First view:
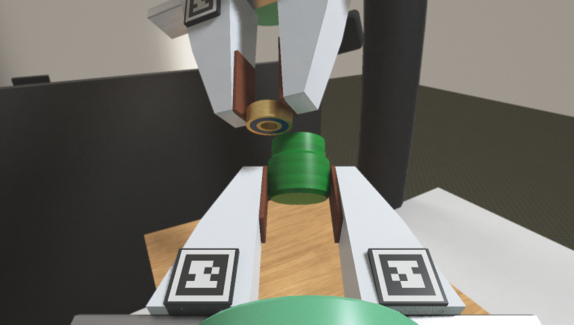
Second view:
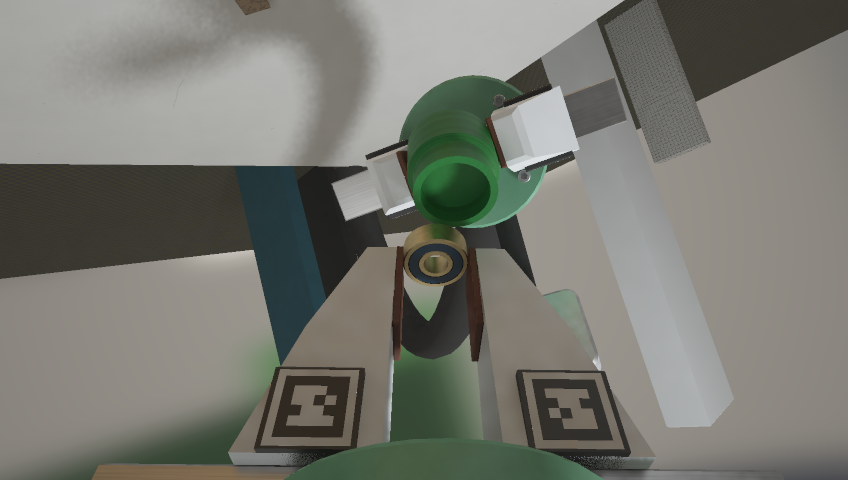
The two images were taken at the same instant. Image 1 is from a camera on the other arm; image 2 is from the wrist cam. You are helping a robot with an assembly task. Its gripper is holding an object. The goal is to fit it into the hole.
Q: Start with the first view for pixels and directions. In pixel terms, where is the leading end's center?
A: [269, 126]
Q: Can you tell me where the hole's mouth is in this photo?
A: [298, 142]
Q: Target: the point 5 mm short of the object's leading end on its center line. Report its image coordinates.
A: [269, 114]
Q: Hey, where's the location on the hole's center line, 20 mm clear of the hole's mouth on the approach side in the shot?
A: [297, 99]
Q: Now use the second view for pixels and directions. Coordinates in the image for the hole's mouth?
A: [455, 193]
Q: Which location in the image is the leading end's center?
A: [435, 248]
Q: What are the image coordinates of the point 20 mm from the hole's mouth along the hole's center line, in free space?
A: [461, 244]
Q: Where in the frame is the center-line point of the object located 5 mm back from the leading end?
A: [435, 260]
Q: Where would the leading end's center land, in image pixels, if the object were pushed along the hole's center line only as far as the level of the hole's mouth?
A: [434, 246]
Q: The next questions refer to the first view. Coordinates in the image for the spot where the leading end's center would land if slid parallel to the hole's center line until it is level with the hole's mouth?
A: [269, 128]
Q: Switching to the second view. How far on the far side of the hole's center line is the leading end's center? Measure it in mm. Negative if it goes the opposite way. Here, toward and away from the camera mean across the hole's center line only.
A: 17.0
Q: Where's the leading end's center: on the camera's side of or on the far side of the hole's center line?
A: far side
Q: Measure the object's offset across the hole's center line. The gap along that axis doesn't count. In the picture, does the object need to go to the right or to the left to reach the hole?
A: It needs to go to the right.
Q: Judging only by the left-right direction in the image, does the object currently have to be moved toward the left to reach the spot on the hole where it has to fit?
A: No
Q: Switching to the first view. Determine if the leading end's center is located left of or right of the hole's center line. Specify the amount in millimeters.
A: 11.5 mm left
